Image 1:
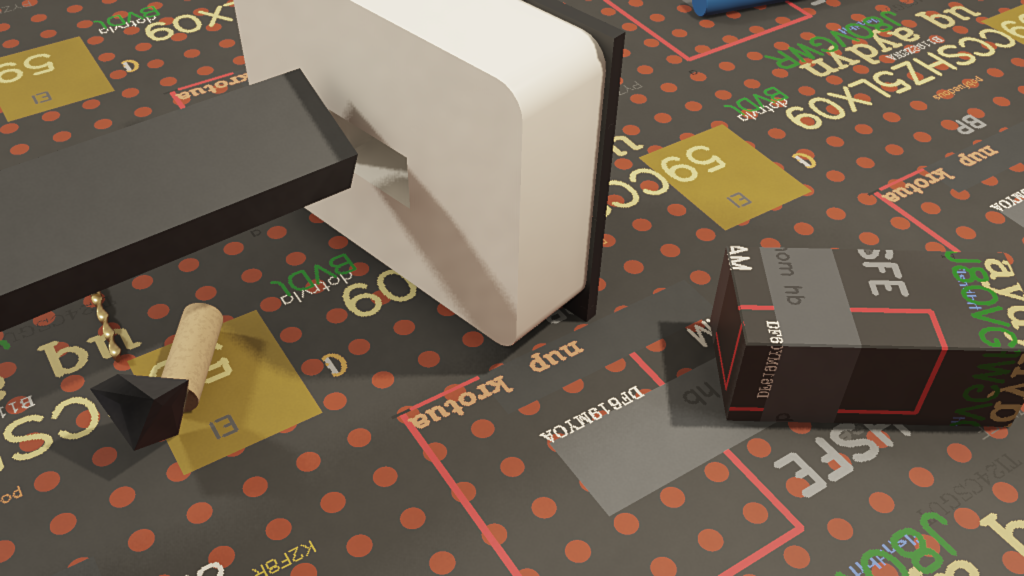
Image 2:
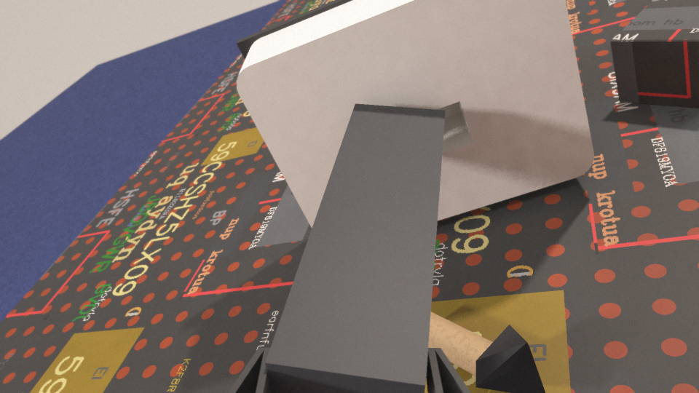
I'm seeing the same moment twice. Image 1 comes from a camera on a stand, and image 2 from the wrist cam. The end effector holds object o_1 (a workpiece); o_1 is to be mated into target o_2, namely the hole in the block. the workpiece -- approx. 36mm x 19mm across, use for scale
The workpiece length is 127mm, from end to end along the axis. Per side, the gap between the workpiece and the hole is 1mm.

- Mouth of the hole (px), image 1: x=369, y=158
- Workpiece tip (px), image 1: x=325, y=128
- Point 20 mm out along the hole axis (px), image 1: x=321, y=186
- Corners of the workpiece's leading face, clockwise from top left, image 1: x=299, y=67, x=358, y=154, x=350, y=188, x=295, y=104
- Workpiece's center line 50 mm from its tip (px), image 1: x=177, y=184
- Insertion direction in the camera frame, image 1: [0.68, -0.50, 0.53]
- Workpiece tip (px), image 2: x=398, y=127
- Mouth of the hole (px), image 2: x=424, y=137
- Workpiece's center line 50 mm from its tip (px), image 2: x=384, y=200
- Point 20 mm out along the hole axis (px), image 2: x=429, y=160
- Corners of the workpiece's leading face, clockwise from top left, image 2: x=355, y=103, x=445, y=110, x=441, y=151, x=355, y=144
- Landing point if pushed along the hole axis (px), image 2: x=397, y=116
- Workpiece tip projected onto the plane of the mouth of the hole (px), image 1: x=350, y=115
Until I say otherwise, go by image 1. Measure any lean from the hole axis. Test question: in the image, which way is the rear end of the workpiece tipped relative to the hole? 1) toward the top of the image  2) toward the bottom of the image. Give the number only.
1
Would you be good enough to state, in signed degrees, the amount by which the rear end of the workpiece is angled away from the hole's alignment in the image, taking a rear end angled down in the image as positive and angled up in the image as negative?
-7.2°
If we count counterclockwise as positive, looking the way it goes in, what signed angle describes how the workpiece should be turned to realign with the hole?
21.8°
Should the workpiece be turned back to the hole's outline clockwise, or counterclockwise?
counterclockwise
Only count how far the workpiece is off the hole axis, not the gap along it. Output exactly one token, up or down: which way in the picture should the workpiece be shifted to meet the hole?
down
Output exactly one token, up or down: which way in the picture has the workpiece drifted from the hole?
up
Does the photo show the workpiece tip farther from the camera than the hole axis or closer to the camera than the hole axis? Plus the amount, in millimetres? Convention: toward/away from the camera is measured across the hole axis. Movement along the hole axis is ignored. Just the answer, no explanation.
Closer, 3.3 mm
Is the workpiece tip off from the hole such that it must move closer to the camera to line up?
No
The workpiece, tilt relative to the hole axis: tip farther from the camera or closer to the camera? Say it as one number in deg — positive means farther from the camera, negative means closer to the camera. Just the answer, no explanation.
-6.9
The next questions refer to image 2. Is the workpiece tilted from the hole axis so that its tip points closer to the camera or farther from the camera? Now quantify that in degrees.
Closer, 0.7 degrees
